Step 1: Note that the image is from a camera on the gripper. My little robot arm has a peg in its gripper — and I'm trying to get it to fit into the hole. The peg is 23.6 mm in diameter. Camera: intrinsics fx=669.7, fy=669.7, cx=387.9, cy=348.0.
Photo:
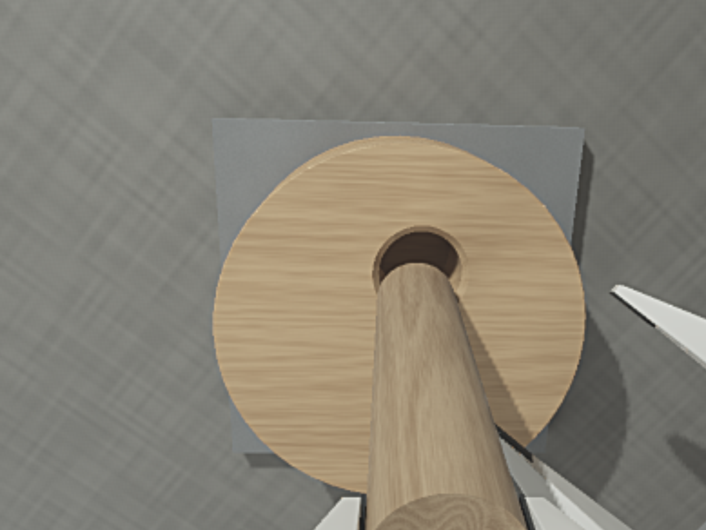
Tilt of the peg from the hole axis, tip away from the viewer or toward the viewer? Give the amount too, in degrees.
toward, 0.4 degrees
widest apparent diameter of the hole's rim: 84 px
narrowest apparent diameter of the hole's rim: 81 px
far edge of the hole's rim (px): [432, 312]
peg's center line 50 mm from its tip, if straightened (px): [433, 362]

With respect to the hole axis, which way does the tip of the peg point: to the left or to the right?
right
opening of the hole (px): [421, 274]
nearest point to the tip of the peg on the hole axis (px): [421, 276]
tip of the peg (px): [415, 300]
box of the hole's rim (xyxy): [379, 232, 462, 314]
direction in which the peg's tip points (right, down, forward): [0.00, -0.37, 0.93]

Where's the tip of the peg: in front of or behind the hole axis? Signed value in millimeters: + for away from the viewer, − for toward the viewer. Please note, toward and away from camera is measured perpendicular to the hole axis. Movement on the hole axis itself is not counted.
6.6

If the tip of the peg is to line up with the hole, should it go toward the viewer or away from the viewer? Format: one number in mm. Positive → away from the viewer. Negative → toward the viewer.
-6.6
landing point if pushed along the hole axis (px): [415, 298]
